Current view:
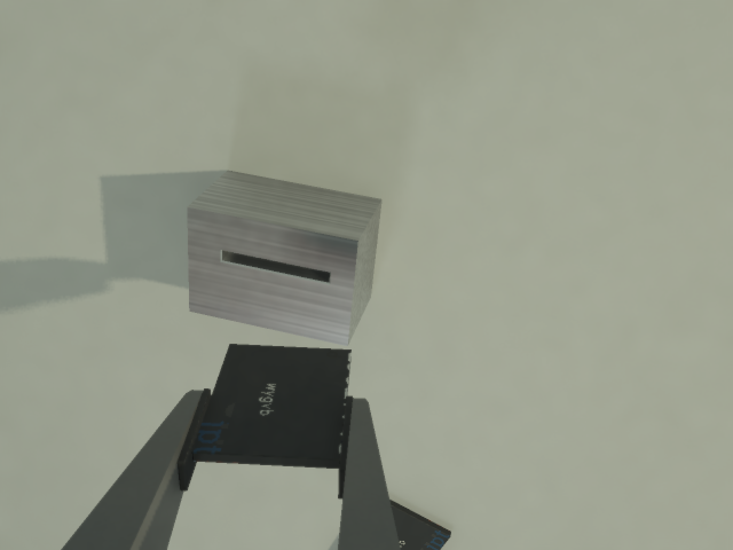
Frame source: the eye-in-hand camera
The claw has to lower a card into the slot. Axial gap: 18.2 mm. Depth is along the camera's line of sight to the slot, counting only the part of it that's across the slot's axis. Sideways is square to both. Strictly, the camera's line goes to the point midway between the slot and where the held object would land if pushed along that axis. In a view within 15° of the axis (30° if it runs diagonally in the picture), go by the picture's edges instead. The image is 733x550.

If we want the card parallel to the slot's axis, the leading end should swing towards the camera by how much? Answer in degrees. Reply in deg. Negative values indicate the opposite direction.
6
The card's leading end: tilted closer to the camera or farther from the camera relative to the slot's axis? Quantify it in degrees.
farther, 6°
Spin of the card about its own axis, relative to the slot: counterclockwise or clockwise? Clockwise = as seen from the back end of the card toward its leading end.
counterclockwise
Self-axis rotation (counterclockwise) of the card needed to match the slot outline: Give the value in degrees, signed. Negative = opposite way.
-4
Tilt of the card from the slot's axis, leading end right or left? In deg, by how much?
left, 10°
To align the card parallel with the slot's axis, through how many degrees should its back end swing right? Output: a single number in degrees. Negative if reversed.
-10
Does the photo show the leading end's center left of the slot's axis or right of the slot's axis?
right
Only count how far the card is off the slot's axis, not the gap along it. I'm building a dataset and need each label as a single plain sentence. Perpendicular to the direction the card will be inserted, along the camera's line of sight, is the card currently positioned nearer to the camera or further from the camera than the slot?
It is positioned further from the camera.
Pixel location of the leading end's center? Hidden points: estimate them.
(290, 350)
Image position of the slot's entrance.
(274, 267)
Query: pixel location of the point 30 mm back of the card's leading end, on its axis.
(267, 452)
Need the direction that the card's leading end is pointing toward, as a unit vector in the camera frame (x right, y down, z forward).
[0.04, -0.47, 0.88]
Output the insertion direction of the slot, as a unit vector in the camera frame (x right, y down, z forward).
[0.24, -0.47, 0.85]
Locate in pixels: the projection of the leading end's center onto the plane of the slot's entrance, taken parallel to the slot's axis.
(317, 304)
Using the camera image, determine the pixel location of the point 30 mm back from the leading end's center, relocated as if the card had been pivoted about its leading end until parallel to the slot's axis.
(232, 450)
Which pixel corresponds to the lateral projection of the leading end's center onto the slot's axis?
(243, 309)
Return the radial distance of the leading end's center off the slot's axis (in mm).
12.3 mm
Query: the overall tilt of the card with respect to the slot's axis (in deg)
11°
